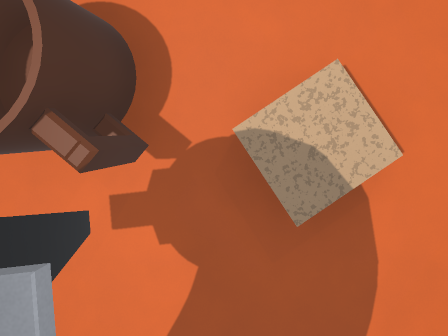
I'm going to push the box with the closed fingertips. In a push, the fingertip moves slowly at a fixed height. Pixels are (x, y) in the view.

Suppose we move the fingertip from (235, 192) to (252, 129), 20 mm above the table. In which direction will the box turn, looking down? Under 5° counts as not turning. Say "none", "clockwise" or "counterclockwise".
clockwise
